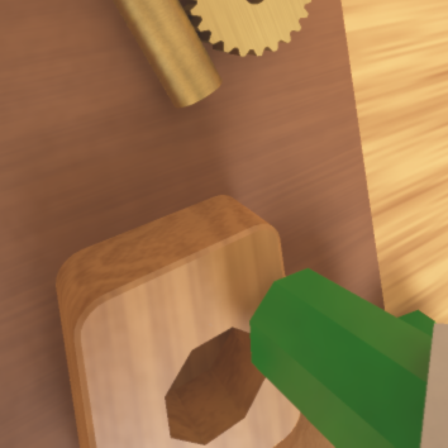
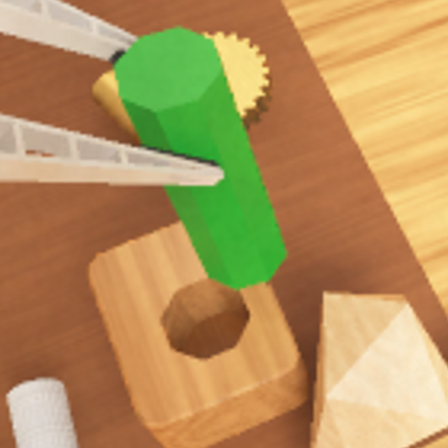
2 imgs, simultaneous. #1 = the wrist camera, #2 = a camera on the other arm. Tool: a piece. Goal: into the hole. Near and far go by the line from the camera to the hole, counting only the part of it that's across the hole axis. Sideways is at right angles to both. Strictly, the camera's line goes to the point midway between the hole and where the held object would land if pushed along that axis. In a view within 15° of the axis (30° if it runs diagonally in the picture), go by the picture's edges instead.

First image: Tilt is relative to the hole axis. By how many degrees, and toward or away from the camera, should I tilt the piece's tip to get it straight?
6 degrees, toward the camera.

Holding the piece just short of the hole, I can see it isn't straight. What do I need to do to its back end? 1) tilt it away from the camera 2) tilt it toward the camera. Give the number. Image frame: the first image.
1

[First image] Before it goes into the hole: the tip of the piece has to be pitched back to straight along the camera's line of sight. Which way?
Toward the lens

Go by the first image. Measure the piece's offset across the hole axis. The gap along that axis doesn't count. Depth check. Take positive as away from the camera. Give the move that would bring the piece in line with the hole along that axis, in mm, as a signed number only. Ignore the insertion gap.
+2

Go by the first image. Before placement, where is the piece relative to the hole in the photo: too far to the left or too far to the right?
It's too far to the right.
